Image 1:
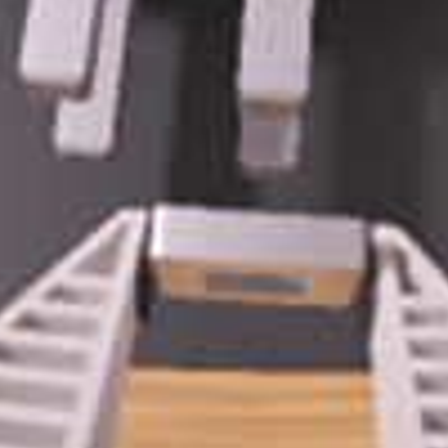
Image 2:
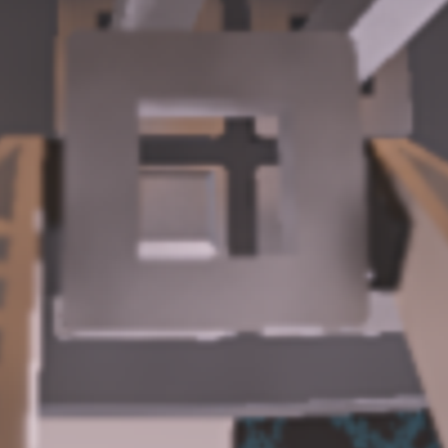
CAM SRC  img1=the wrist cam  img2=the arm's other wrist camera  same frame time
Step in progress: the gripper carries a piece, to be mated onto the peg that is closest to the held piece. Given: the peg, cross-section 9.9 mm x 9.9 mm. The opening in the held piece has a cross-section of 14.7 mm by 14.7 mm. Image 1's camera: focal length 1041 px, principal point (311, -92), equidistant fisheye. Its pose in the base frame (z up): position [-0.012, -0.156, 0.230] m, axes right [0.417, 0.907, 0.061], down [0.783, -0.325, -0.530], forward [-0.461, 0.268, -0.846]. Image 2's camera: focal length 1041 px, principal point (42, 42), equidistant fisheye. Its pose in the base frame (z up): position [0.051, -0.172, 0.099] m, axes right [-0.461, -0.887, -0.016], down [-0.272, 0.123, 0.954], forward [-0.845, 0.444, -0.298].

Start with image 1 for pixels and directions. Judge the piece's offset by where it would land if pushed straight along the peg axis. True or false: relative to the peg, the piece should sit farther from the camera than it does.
True
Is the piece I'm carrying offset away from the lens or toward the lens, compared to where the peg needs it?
It's offset toward the lens.
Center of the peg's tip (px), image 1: (271, 108)
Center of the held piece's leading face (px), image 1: (259, 238)
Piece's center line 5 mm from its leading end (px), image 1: (257, 271)
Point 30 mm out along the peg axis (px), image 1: (260, 303)
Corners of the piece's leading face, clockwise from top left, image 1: (153, 205), (368, 218), (348, 264), (168, 253)
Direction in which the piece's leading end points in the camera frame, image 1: [0.04, -0.85, 0.53]
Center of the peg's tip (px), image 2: (175, 209)
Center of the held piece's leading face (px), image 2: (207, 189)
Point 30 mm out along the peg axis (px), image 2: (214, 161)
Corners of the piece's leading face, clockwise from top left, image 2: (64, 49), (337, 52), (349, 329), (61, 333)
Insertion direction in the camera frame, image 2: [0.01, 0.30, 0.95]
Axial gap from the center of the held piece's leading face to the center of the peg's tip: 20.7 mm
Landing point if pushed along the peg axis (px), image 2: (181, 217)
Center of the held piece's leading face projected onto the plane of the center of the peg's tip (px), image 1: (267, 106)
